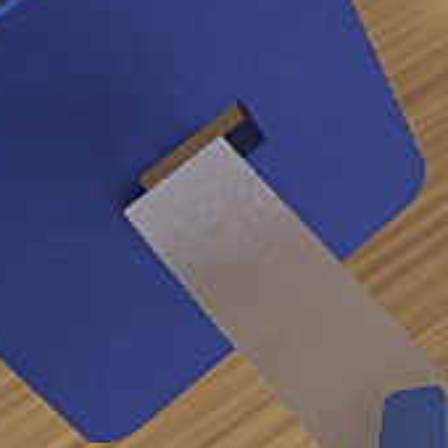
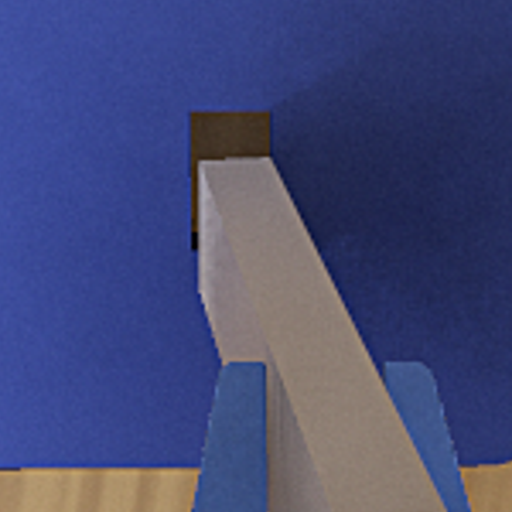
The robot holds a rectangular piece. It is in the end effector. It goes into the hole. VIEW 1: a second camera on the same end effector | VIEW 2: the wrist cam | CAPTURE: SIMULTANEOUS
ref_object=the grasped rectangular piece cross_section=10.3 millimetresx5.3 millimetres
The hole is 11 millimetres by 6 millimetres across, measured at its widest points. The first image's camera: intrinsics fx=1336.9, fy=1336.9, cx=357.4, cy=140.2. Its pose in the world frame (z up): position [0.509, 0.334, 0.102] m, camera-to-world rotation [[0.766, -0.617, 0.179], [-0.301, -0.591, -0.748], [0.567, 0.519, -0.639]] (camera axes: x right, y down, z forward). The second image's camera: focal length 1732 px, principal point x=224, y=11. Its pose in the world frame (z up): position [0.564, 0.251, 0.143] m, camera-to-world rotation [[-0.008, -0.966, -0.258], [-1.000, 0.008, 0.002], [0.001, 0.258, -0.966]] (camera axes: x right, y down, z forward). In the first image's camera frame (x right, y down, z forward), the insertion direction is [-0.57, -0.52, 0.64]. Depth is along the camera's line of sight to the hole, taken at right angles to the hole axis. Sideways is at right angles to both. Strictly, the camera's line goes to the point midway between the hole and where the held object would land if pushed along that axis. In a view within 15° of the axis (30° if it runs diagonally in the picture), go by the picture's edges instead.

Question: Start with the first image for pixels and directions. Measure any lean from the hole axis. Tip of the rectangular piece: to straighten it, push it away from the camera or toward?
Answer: Away
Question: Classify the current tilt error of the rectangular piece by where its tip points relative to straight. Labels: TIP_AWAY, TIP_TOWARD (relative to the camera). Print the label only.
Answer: TIP_TOWARD
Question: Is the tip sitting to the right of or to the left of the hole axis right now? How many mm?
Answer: 3.0 mm left
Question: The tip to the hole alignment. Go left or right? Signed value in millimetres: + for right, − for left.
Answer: +3.0
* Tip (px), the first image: x=179, y=185
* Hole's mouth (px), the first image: x=204, y=159
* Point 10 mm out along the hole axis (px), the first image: x=264, y=224
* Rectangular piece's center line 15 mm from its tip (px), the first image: x=281, y=299
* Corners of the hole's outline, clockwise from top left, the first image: x=138, y=178, x=241, y=98, x=266, y=140, x=167, y=218
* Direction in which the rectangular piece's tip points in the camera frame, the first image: [-0.61, -0.59, 0.53]
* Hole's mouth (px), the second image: x=230, y=181
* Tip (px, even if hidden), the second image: x=233, y=222
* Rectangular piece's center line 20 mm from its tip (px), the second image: x=278, y=336
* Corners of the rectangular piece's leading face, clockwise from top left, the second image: x=203, y=163, x=263, y=161, x=262, y=279, x=204, y=282
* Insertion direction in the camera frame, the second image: [0.00, -0.26, 0.97]
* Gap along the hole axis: 0.5 mm
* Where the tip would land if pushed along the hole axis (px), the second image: x=233, y=219
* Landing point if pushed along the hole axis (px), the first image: x=177, y=182
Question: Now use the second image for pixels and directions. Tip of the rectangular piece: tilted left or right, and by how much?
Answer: Left by 8°
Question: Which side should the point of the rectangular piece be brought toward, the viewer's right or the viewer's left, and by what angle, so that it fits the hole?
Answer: The viewer's right, 8°
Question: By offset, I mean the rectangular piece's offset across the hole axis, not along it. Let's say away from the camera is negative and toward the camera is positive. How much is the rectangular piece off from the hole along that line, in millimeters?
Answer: -3.0 mm
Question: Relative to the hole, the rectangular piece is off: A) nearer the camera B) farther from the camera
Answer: B
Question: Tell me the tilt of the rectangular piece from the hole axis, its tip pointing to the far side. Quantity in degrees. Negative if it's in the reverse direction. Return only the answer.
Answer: 0
